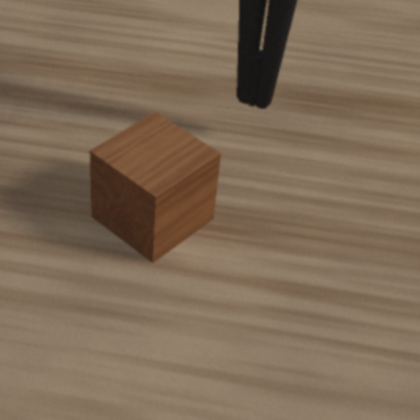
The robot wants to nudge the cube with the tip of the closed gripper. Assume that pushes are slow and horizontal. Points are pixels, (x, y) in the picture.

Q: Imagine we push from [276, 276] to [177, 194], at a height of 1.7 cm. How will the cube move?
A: It slides along with almost no turn.
